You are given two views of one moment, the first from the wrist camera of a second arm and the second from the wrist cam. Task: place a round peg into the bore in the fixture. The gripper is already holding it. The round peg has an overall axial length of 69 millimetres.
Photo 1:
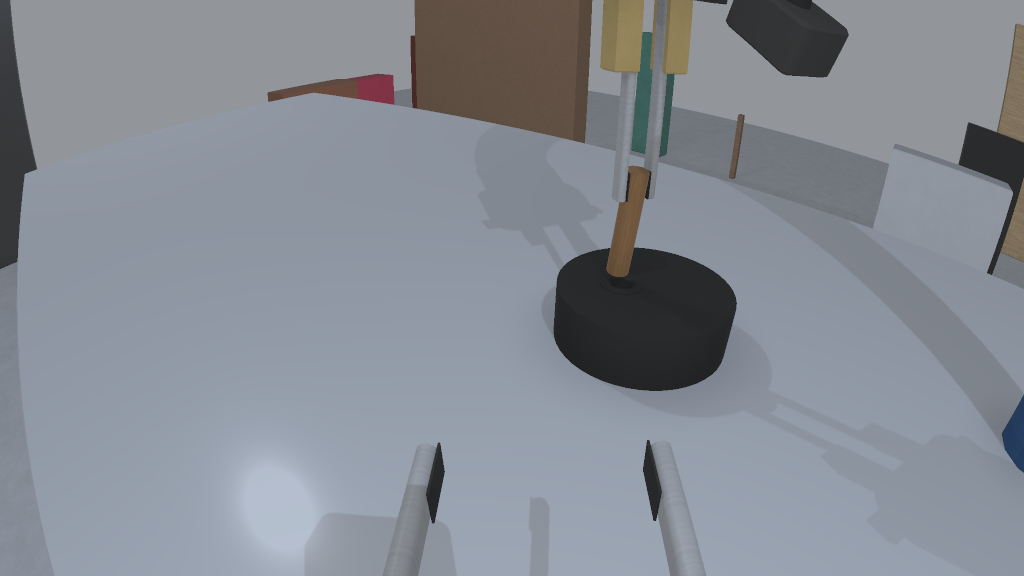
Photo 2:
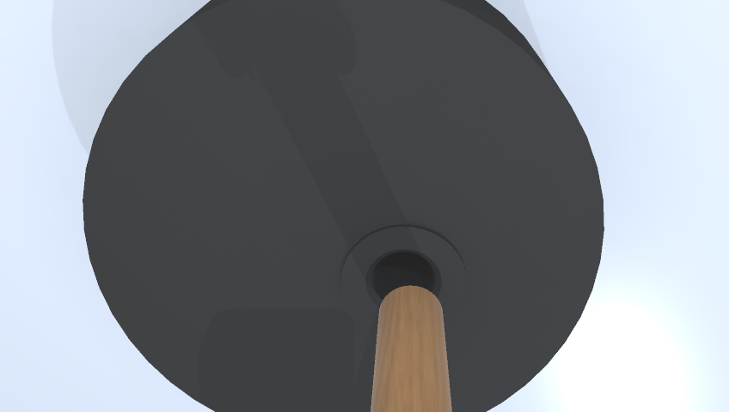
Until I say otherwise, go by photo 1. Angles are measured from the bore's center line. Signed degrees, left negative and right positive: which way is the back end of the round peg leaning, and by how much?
+4.5°

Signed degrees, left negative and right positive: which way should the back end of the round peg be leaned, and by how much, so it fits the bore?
-4.5°

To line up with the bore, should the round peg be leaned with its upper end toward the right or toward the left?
Its upper end should be leaned toward the left.

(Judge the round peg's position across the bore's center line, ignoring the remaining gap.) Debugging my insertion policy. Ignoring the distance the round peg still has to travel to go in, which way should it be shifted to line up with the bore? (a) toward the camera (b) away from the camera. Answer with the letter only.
a

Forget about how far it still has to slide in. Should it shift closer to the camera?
Yes

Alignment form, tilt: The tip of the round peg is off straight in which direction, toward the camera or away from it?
The tip is off straight by 5.4° away from the camera.

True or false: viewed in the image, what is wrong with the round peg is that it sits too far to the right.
False

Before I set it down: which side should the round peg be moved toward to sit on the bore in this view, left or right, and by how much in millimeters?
Right, 3.9 millimeters
